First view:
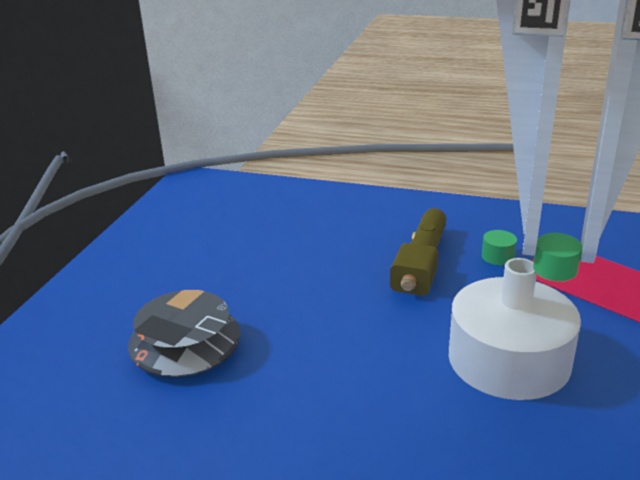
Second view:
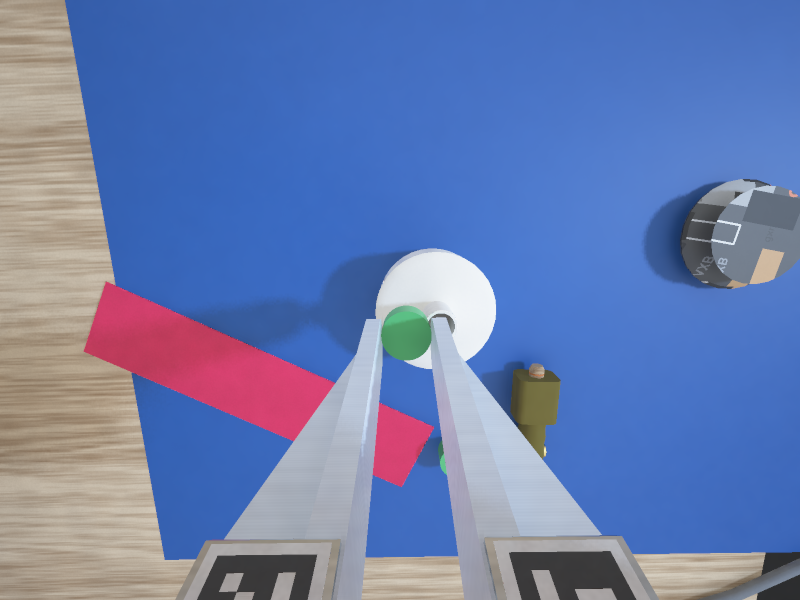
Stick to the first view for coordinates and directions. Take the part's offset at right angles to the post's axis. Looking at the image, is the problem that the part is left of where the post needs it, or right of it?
It's right of it.
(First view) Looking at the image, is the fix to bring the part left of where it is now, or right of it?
The fix is to bring it left.
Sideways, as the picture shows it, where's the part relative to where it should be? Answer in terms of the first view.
Too far right
